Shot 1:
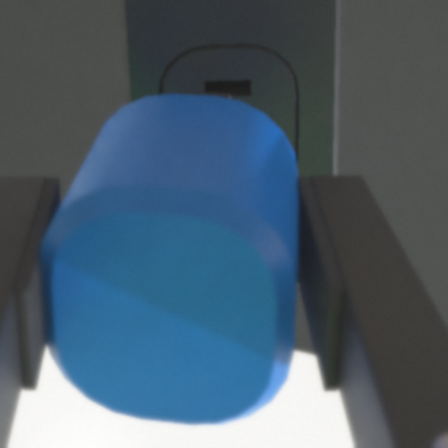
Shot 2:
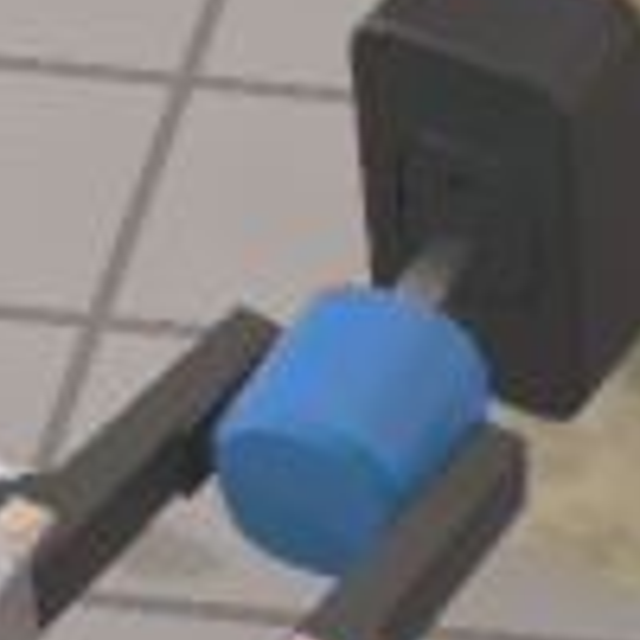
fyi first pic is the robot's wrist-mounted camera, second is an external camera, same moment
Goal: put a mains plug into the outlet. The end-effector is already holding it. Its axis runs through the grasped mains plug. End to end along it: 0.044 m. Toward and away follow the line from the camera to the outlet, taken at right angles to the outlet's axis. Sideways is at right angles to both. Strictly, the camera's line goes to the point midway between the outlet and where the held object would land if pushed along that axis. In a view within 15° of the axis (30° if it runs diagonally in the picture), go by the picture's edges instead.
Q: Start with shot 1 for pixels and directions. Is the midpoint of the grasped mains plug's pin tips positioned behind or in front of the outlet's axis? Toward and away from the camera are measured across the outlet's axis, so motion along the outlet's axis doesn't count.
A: In front
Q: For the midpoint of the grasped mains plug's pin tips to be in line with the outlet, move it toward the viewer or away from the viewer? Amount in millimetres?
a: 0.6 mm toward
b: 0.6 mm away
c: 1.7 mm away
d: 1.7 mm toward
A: c
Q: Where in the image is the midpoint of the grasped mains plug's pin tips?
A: (208, 135)
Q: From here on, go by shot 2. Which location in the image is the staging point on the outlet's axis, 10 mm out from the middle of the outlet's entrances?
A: (427, 269)
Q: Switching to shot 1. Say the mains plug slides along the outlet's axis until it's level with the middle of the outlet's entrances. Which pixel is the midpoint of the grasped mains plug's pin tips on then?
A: (208, 116)
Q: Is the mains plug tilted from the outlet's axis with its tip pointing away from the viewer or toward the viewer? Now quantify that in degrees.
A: Away, 1°
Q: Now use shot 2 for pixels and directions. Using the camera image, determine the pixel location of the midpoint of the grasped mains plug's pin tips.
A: (460, 273)
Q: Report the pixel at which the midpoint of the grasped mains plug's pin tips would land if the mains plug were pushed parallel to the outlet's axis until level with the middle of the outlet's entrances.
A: (489, 240)
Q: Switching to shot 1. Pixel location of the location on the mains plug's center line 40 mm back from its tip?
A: (168, 296)
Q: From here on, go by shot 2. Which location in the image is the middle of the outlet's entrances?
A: (468, 222)
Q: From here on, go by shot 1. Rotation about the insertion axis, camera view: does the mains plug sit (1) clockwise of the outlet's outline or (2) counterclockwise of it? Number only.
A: 1
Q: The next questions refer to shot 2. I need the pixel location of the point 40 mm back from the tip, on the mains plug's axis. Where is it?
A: (319, 483)
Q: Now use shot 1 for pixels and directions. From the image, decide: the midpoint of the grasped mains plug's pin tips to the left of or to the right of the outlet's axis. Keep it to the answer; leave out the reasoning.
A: Left
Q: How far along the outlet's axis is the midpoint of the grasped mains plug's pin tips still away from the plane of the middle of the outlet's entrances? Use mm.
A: 7.2 mm
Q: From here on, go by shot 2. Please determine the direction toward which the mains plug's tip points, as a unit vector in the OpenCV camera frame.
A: [0.34, -0.62, 0.71]
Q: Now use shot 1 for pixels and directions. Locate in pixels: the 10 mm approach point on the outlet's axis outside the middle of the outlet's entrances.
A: (230, 154)
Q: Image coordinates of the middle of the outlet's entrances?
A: (229, 125)
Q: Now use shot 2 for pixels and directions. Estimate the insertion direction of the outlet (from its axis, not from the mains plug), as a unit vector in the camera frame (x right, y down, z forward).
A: [0.44, -0.58, 0.68]
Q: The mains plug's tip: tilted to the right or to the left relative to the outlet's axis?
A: Left
